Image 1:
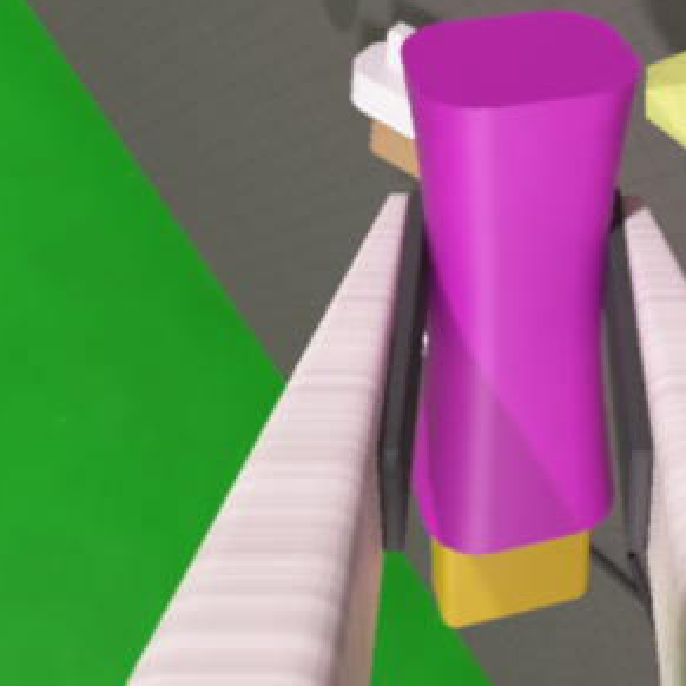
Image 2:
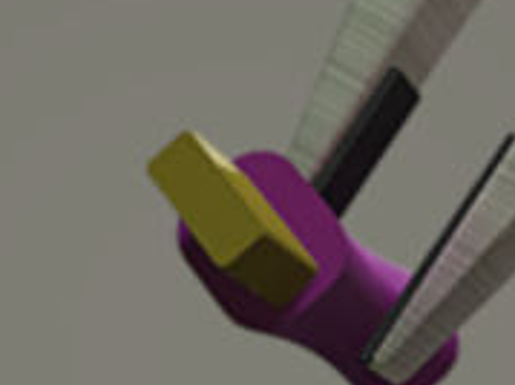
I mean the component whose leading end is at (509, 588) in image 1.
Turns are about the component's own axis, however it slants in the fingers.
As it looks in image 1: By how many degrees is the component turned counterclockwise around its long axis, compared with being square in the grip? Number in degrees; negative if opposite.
16
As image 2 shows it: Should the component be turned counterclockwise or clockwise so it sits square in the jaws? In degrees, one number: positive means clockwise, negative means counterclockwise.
-16
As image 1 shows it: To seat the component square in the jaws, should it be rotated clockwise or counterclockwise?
clockwise
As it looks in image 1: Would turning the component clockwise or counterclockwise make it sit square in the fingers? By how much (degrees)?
16° clockwise
